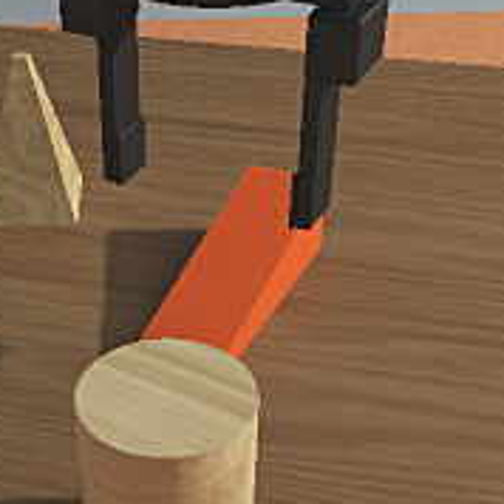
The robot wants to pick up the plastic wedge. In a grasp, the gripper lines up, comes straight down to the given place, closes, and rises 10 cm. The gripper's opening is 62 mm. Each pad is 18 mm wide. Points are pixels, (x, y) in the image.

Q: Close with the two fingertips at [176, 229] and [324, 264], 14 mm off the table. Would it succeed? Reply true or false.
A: true
